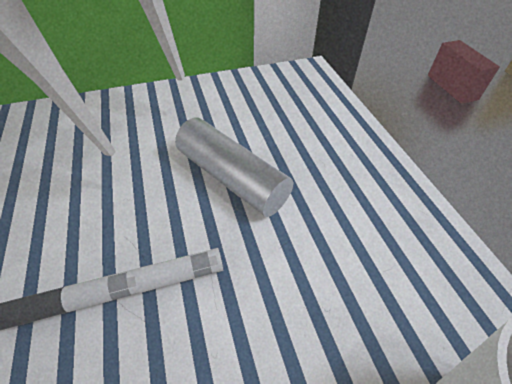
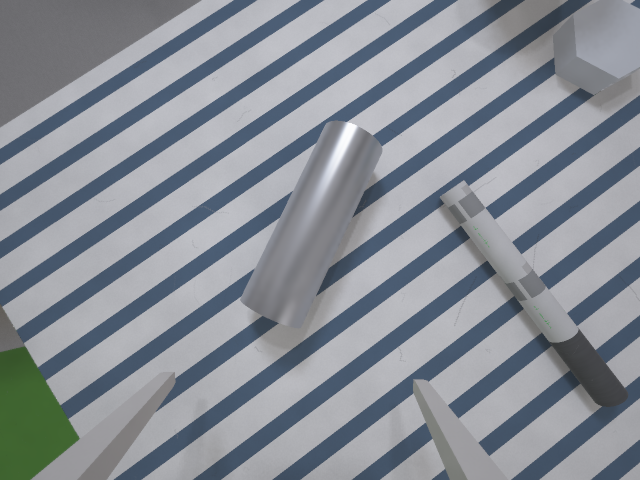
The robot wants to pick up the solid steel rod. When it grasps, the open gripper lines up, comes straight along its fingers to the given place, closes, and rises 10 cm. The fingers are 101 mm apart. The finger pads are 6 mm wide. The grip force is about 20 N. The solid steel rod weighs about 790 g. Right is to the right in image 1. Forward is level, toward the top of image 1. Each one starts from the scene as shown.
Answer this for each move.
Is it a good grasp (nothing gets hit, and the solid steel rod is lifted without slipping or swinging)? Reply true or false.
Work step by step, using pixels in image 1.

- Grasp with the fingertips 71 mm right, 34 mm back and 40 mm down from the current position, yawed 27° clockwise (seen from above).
Open fingertips: (188, 208) and (278, 148)
Their height above the table: 7 mm
Way in: clear.
The fingers overlap it by 30 mm from their tips.
Width at the pads: 35 mm
Once gripped, the pads press on it head-on.
Weight: about 790 g
Center of mass: (231, 164)
The pads can hold that.
Answer: true

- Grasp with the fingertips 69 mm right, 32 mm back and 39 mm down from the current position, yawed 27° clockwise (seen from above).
Open fingertips: (185, 205) and (275, 145)
Their height above the table: 9 mm
Way in: clear.
The fingers overlap it by 28 mm from their tips.
Width at the pads: 35 mm
Once gripped, the pads press on it head-on.
Weight: about 790 g
Center of mass: (231, 164)
The pads can hold that.
Answer: true

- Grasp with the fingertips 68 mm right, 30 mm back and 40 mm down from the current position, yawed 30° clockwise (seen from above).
Open fingertips: (183, 202) and (276, 146)
Their height above the table: 7 mm
Way in: clear.
The fingers overlap it by 30 mm from their tips.
Width at the pads: 35 mm
Once gripped, the pads press on it about 5° from head-on.
Weight: about 790 g
Center of mass: (231, 164)
The pads can hold that.
Answer: true
